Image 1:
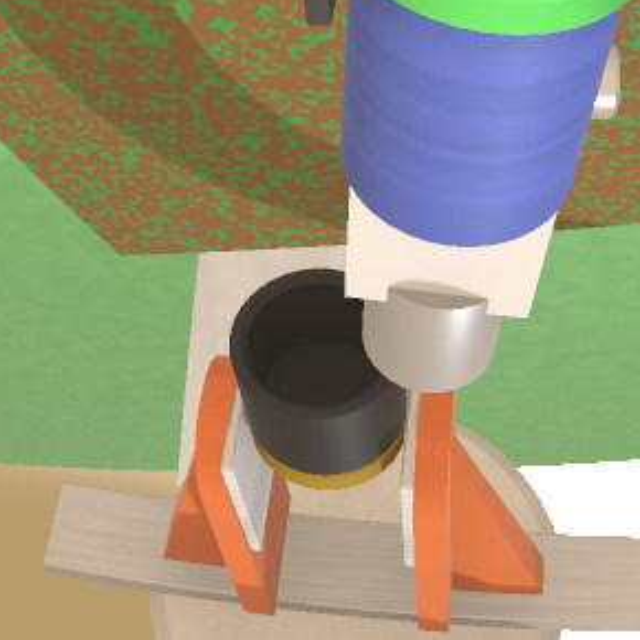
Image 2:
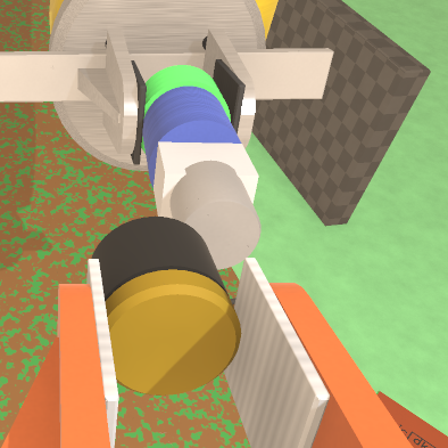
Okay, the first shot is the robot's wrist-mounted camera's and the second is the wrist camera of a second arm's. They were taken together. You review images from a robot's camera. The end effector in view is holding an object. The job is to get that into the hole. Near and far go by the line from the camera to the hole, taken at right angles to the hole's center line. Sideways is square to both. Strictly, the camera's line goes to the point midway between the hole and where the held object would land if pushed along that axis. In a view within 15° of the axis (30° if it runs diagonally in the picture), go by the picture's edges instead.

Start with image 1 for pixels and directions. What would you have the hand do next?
Tilt the object's tail end 4° to the left, pivoting on its tip. Move the object 14 mm to the left and 5 mm further from the camera. Then push it straight in.
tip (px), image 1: x=428, y=337
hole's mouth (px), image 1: x=316, y=339
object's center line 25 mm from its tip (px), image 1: x=447, y=217
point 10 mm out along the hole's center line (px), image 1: x=310, y=297
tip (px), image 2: x=219, y=236
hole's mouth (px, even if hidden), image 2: x=148, y=269
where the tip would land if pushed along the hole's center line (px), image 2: x=228, y=256
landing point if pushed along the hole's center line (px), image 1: x=428, y=368

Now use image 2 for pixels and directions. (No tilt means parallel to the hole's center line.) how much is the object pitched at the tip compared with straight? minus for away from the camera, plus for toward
+2°

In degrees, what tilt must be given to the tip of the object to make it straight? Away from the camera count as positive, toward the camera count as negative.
+2°
